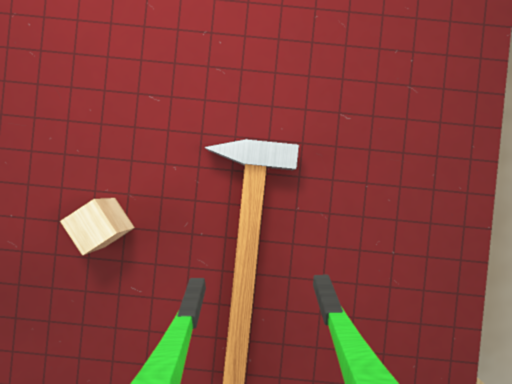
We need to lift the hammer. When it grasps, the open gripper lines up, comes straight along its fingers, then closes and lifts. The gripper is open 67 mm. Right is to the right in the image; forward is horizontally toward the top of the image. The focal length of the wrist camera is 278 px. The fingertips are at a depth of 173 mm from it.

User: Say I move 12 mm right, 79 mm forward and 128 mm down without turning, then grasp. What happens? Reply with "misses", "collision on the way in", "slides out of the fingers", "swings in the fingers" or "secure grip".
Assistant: secure grip

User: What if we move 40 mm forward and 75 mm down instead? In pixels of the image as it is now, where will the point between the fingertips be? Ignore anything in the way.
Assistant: (258, 210)

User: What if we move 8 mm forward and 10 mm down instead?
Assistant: (259, 264)

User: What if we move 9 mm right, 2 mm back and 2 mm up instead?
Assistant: (274, 286)

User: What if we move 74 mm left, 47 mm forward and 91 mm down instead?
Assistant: (180, 201)

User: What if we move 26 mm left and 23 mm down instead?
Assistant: (222, 271)

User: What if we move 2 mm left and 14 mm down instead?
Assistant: (256, 275)

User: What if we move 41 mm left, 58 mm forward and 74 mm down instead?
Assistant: (211, 189)

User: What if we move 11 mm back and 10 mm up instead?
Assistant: (259, 307)
